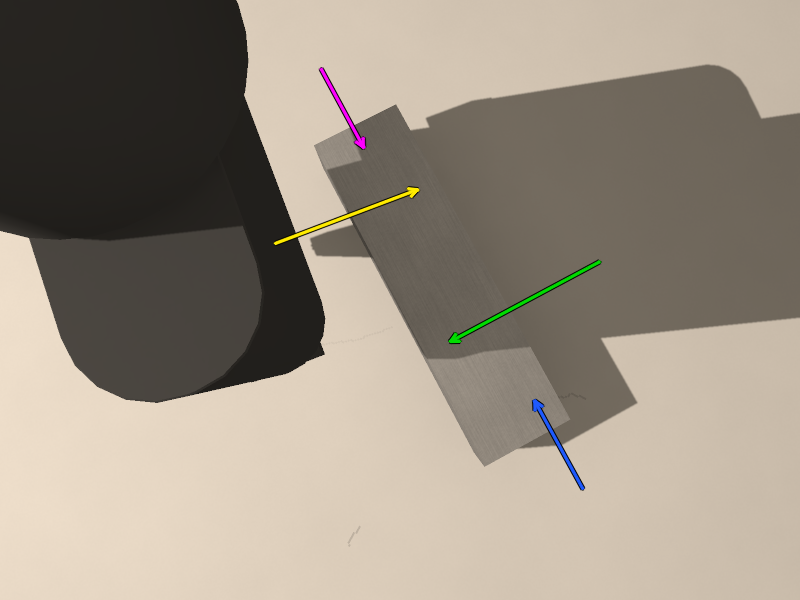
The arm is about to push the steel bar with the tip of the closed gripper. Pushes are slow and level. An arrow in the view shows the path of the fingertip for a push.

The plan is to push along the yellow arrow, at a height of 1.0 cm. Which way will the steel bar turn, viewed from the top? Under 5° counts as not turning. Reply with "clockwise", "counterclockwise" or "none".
clockwise
